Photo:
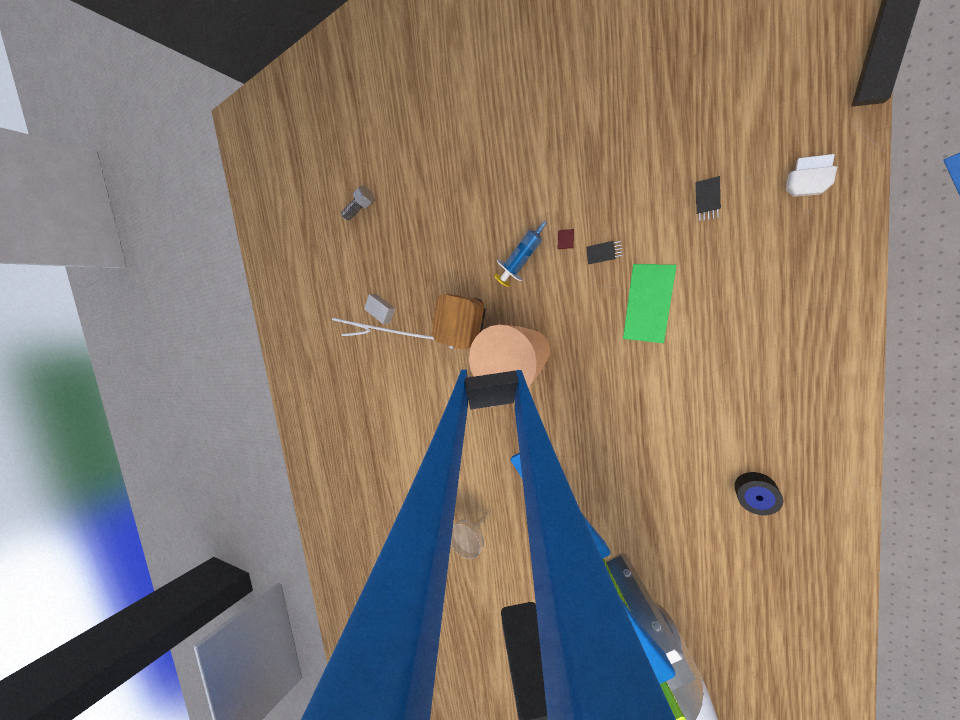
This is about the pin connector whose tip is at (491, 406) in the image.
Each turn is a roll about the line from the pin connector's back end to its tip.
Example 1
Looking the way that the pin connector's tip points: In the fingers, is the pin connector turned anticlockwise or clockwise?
Anticlockwise
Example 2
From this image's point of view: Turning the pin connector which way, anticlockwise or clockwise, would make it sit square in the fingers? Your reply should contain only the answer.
Clockwise
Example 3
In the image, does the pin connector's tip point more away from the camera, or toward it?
Away
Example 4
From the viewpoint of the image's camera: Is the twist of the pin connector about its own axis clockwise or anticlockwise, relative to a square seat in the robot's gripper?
Anticlockwise
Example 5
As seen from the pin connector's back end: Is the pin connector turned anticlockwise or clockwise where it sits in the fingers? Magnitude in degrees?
Anticlockwise, 9°
